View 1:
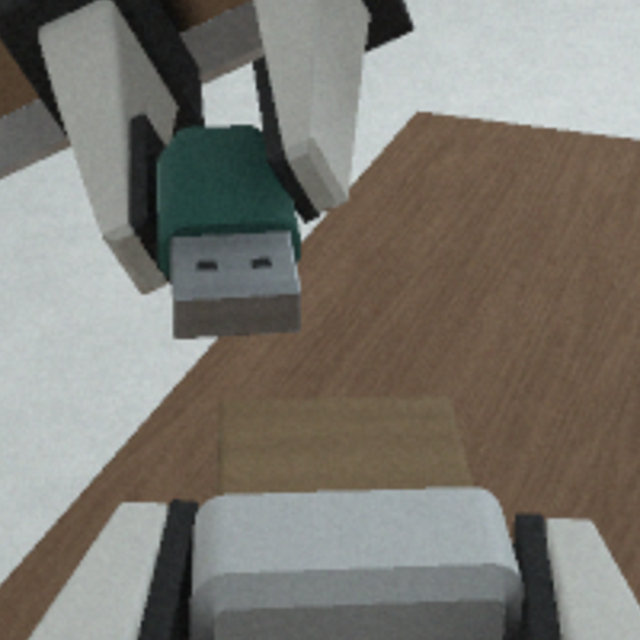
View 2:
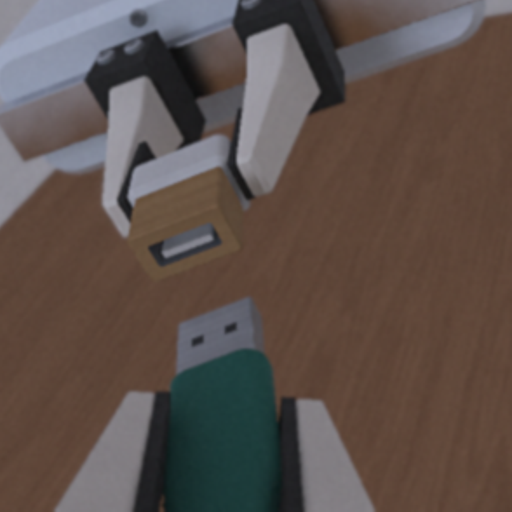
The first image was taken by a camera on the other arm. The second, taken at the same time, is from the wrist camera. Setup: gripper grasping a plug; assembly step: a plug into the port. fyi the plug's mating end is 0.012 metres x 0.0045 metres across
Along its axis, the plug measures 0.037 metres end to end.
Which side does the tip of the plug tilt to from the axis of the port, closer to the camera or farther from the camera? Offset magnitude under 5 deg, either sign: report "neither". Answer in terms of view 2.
neither

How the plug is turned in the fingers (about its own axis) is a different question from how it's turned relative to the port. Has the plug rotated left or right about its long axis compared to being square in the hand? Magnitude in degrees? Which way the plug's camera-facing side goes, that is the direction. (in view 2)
26 deg left

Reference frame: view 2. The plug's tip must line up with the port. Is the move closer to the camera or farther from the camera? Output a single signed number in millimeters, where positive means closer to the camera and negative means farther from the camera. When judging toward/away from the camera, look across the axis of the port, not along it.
-3.5
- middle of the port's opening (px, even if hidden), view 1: [333, 455]
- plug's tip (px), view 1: [237, 316]
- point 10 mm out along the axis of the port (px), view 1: [325, 386]
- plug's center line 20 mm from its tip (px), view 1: [226, 216]
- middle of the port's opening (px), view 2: [185, 245]
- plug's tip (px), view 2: [220, 320]
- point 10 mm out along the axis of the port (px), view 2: [181, 281]
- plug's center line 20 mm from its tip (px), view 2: [222, 420]
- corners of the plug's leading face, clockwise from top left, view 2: [178, 323], [250, 295], [262, 317], [190, 344]
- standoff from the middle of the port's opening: 22.6 mm
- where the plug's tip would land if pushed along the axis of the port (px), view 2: [222, 231]
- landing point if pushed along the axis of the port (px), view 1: [239, 459]
